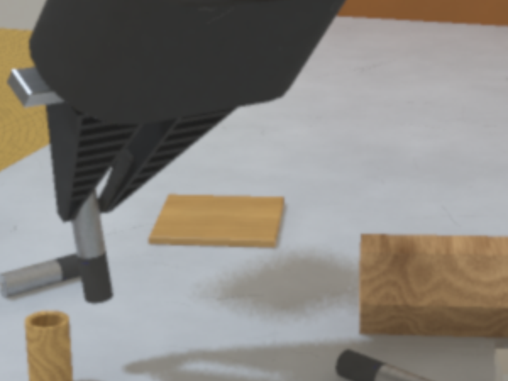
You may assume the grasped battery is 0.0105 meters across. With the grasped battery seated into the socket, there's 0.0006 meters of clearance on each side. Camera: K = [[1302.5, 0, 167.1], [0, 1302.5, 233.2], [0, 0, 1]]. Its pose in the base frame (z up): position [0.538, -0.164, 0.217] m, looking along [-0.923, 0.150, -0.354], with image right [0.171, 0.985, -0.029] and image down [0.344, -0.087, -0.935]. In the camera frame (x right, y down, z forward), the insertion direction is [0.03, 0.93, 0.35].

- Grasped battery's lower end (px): [99, 298]
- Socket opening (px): [46, 319]
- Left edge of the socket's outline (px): [30, 320]
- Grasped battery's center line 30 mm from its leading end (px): [86, 220]
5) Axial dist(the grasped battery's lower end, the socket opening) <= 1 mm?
Yes
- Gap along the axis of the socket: 0.7 mm
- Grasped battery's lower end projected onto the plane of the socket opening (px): [99, 299]
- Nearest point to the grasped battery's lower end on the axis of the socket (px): [46, 317]
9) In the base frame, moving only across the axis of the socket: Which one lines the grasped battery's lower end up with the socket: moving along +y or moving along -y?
-y
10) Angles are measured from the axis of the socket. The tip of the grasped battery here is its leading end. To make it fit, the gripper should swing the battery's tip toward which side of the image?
Left
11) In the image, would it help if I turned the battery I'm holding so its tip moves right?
No
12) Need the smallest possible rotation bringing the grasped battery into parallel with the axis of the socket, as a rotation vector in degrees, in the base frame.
[-6, 1, 0]
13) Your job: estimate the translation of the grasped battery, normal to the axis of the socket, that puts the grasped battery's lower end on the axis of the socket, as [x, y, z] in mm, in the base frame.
[12.6, -20.0, 0.0]
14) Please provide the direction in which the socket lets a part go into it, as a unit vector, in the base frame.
[0.00, 0.00, -1.00]
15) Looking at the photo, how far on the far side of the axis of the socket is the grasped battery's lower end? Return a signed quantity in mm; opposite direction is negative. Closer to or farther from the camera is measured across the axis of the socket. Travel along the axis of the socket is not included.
14.2
